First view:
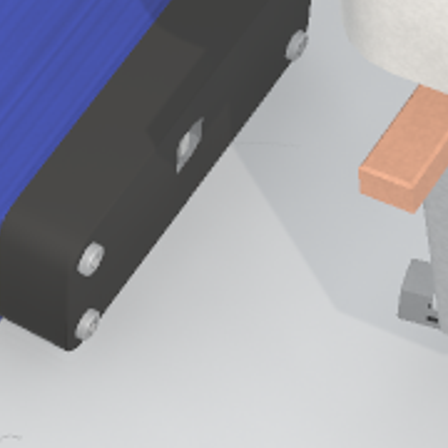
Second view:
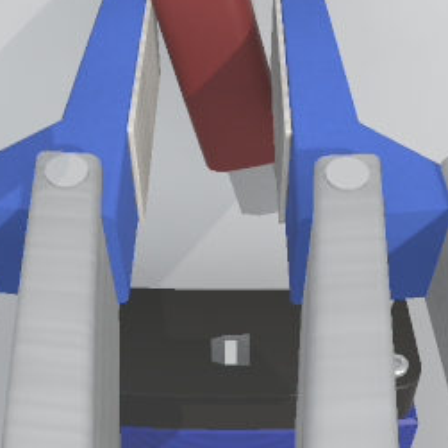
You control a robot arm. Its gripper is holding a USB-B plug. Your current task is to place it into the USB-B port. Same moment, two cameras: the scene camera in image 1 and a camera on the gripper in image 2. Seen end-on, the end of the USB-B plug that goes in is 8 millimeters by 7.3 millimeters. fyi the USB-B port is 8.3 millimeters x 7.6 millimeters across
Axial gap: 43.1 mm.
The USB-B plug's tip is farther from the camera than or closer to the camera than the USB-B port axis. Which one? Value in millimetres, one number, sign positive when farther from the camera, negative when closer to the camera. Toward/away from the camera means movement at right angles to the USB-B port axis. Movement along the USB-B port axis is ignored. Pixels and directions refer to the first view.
-2.9
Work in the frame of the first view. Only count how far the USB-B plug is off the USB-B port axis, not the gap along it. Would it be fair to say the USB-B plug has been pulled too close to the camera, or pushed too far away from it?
pulled
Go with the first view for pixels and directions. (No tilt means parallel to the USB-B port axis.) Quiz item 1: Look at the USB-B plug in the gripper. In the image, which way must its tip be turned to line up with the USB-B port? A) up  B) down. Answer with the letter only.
A
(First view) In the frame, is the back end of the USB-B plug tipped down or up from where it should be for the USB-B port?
up
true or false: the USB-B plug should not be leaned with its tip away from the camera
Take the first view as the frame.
false
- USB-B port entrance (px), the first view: (189, 143)
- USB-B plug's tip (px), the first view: (404, 285)
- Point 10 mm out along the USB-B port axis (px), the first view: (242, 170)
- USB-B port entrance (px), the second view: (230, 349)
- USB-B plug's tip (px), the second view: (263, 199)
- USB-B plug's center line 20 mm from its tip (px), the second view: (235, 110)
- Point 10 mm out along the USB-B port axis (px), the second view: (230, 320)
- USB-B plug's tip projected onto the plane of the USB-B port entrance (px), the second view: (258, 349)
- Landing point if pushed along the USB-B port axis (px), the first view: (172, 167)
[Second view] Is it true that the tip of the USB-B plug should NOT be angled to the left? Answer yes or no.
no
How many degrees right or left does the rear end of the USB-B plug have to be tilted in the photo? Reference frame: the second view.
14° right.
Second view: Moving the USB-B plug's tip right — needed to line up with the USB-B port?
No
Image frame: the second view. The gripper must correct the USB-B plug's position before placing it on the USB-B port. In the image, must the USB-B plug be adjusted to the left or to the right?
To the left
